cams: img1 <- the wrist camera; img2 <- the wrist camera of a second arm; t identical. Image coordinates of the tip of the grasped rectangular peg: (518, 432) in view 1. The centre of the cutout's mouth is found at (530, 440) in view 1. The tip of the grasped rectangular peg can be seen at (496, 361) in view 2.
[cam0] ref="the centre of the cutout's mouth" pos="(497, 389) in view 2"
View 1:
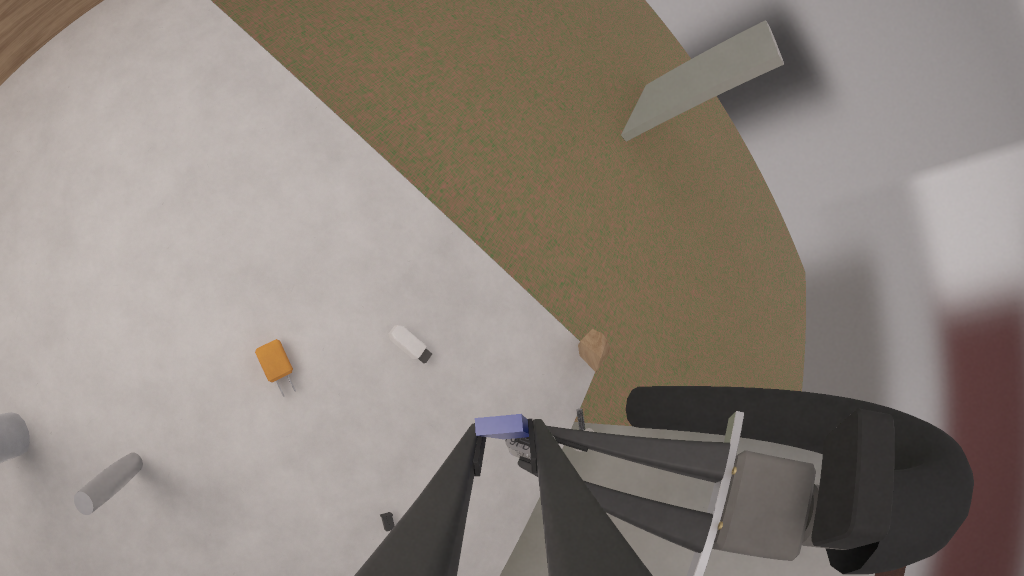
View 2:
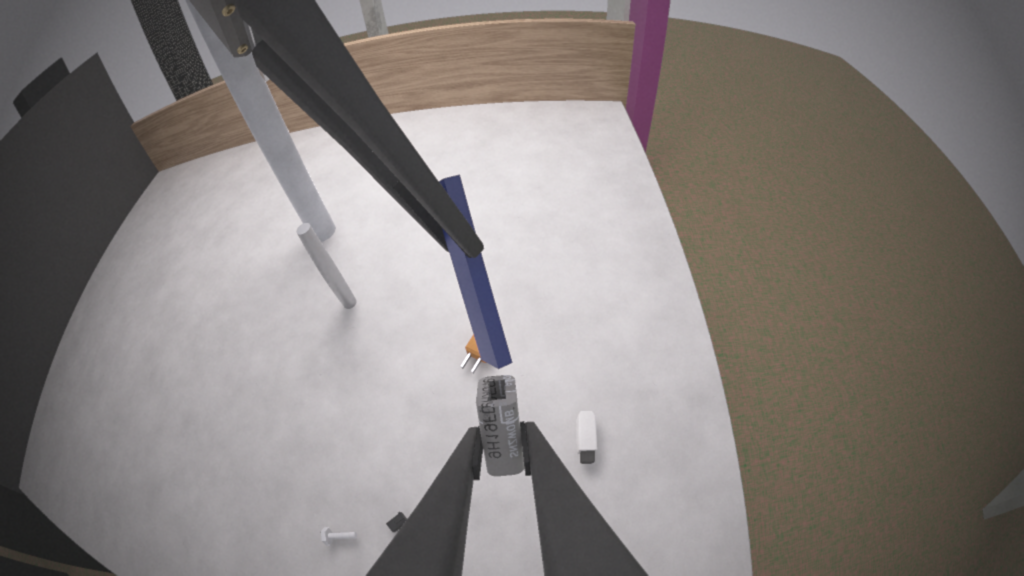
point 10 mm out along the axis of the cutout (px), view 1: (530, 438)
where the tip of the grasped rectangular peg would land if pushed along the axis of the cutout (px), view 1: (519, 435)
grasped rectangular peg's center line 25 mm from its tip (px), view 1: (513, 430)

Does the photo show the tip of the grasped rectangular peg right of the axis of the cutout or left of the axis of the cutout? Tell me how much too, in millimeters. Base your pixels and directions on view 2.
1.2 mm right

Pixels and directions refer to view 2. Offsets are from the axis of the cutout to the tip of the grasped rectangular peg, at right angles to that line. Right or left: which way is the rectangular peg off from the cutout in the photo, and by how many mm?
Right, 1.2 mm

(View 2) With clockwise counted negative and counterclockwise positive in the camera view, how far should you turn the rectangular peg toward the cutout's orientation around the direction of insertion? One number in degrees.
-26°

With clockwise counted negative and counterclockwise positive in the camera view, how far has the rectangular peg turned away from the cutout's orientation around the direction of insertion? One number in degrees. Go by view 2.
+26°
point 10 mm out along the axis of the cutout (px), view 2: (494, 367)

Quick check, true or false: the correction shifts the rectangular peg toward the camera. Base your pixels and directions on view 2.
True

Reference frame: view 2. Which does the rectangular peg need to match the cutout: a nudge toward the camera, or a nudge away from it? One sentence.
It needs a nudge toward the camera.
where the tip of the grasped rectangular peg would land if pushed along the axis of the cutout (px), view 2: (498, 381)
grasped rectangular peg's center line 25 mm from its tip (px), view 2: (480, 306)

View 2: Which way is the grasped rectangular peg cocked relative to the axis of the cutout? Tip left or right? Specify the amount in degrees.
9° right

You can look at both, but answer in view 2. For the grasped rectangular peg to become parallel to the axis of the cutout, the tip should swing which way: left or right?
left
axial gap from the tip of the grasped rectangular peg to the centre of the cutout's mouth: 9.7 mm

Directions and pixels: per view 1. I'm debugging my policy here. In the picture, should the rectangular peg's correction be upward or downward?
Downward

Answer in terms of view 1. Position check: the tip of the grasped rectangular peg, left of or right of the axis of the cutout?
left

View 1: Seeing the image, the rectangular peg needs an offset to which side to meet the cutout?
The right
